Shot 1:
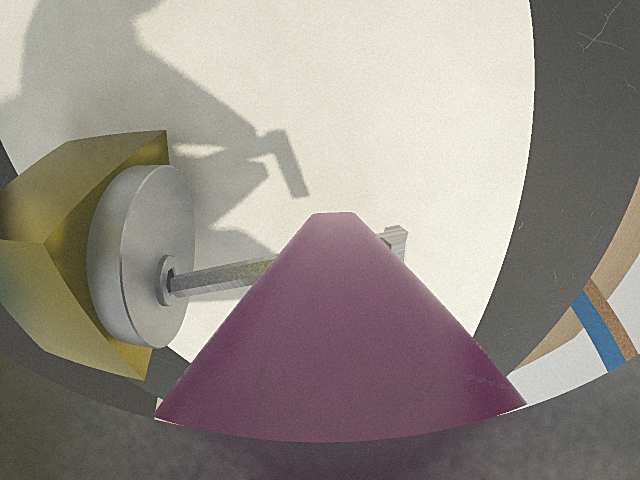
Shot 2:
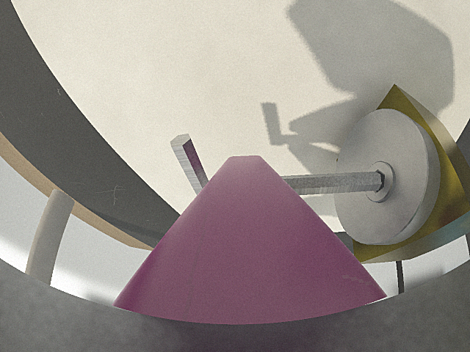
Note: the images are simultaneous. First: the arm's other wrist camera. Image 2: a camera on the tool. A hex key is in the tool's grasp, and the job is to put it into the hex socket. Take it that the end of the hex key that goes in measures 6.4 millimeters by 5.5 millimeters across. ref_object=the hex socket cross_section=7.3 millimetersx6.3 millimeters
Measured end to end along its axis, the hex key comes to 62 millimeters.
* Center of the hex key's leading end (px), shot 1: (175, 286)
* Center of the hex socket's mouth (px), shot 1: (171, 281)
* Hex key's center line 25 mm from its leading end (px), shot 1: (255, 271)
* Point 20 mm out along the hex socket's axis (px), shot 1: (240, 286)
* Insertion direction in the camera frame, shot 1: [-0.98, -0.06, -0.19]
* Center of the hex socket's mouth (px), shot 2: (377, 181)
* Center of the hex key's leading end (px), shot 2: (377, 180)
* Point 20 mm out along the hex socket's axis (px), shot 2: (332, 169)
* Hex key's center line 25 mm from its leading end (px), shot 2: (308, 184)
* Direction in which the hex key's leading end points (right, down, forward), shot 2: [0.98, -0.05, -0.20]
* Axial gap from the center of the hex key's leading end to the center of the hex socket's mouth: 1.1 mm
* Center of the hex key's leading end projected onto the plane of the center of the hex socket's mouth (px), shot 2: (380, 181)
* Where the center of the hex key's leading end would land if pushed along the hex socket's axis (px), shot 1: (171, 286)

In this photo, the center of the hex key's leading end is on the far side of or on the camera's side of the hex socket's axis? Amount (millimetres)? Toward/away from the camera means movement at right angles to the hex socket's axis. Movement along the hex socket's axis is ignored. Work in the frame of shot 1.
0.4 mm to the far side

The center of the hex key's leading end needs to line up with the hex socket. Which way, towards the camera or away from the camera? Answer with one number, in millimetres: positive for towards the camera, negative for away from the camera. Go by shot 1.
0.4

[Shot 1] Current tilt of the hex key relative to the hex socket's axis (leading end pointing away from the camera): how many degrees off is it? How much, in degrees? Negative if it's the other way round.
17

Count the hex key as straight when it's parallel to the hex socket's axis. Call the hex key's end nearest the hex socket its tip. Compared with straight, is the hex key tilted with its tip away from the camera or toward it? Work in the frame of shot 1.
It's tilted with its tip away from the camera.

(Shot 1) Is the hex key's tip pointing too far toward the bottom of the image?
Yes

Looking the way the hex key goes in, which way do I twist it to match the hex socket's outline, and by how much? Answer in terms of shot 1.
Clockwise, 8°

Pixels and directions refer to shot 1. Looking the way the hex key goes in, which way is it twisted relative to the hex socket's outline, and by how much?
Counterclockwise, 8°
